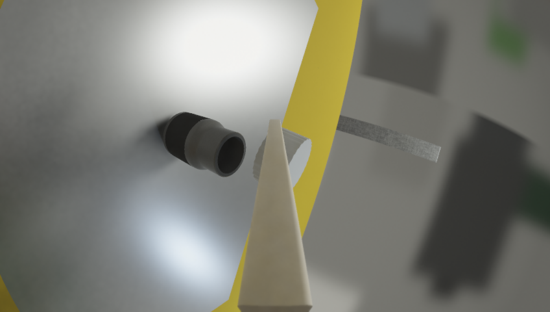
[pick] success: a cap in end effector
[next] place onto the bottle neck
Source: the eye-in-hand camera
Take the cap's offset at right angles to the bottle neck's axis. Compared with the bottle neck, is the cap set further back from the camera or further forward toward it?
Further back

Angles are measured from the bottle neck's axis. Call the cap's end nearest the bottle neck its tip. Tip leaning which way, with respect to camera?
Toward the camera.

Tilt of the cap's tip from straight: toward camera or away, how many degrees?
Toward, 5°

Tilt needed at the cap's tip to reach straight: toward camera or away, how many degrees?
Away, 5°

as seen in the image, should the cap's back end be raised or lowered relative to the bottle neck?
it should be raised.

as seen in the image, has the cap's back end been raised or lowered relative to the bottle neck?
it's been lowered.

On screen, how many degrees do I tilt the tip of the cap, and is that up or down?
5°, down

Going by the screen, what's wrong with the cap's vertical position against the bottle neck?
It's high

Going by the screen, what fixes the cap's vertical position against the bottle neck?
Bring it lower
